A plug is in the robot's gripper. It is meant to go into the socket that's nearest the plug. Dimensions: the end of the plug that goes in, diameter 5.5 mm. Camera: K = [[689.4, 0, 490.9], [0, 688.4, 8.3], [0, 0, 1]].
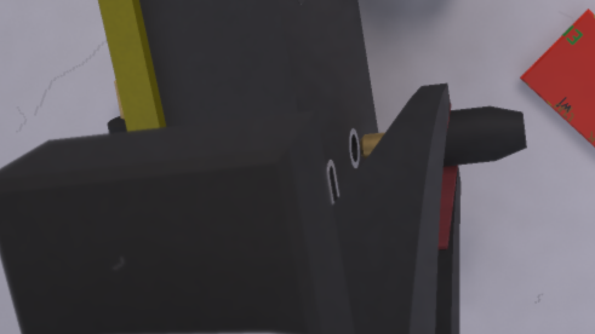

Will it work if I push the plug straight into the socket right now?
Yes. It's lined up and straight, so slide it straight in.
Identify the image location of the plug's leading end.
(362,147)
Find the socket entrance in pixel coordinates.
(354,148)
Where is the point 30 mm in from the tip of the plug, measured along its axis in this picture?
(498,132)
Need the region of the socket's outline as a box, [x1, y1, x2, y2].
[350, 134, 357, 162]
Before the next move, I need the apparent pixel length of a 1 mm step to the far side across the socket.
1.1
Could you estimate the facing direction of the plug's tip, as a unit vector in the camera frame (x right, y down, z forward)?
[-0.99, 0.11, 0.02]
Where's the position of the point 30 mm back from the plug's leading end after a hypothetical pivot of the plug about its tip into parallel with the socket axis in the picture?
(498,132)
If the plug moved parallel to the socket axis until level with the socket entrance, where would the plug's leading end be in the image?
(354,148)
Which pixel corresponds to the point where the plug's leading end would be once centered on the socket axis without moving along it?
(362,147)
